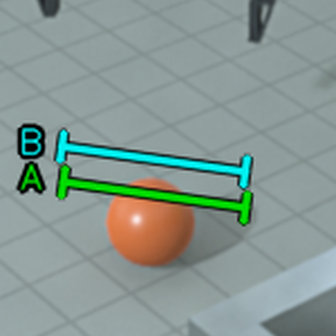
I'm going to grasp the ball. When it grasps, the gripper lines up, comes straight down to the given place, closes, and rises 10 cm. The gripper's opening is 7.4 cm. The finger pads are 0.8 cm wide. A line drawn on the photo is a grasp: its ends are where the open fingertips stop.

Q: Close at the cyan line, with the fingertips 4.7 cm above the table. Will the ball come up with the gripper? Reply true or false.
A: false
